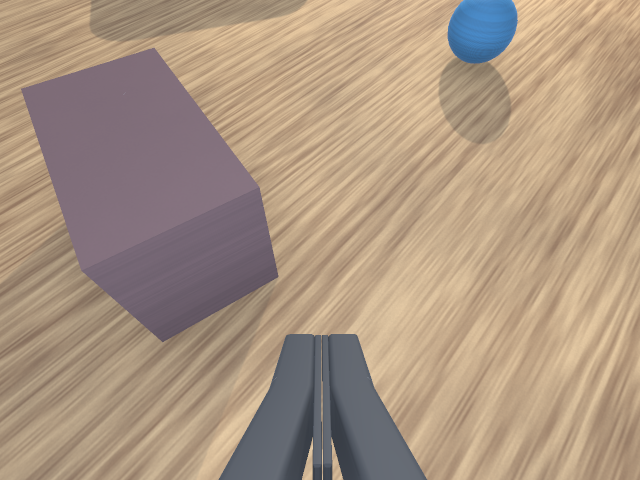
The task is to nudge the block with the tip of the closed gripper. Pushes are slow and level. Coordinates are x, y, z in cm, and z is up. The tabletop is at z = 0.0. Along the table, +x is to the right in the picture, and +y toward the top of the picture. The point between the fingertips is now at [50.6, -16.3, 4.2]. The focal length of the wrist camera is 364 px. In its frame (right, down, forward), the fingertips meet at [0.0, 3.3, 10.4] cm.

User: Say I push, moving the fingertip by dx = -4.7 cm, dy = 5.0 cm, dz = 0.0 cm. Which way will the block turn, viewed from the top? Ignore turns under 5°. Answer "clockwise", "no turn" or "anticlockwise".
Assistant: no turn
